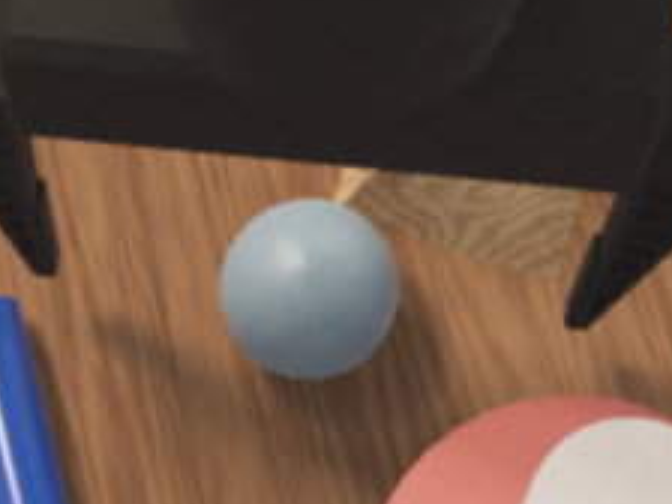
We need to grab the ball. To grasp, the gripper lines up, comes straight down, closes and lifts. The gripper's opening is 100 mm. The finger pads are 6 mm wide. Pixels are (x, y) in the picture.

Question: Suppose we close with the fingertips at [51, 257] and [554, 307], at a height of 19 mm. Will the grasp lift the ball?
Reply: Yes
